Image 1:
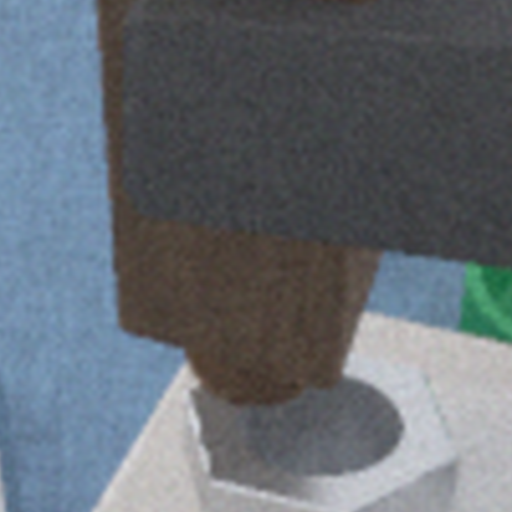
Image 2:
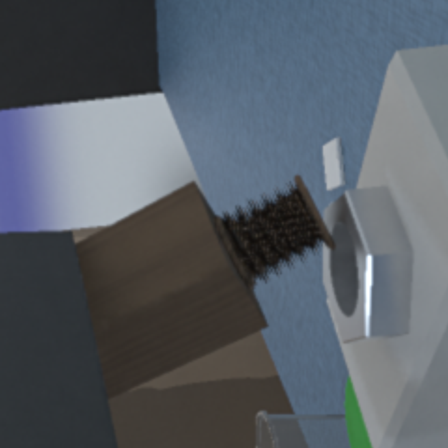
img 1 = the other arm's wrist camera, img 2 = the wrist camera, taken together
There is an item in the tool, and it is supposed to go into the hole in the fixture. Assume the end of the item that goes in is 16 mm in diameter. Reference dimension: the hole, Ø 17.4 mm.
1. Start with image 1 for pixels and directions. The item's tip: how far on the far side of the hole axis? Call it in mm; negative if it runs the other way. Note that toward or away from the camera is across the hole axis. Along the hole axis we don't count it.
9

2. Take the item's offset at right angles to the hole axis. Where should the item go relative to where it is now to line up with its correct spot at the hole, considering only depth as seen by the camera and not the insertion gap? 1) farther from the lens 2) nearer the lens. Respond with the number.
2

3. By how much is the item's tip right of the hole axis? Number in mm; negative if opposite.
-7

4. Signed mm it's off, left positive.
7 mm

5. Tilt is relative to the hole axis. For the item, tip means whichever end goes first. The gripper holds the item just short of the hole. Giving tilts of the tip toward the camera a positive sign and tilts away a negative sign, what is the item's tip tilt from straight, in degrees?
-25.2°

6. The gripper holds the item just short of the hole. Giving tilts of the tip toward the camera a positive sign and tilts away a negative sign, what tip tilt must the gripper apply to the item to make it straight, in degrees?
+25.2°
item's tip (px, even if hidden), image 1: (255, 344)
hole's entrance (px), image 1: (319, 422)
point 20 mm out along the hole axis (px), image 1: (331, 265)
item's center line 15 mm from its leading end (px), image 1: (258, 275)
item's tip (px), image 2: (318, 210)
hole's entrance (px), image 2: (343, 269)
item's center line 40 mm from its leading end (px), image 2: (125, 306)
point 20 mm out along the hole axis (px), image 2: (233, 281)
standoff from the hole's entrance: 3 mm
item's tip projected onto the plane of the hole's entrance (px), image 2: (335, 209)
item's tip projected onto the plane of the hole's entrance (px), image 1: (254, 368)
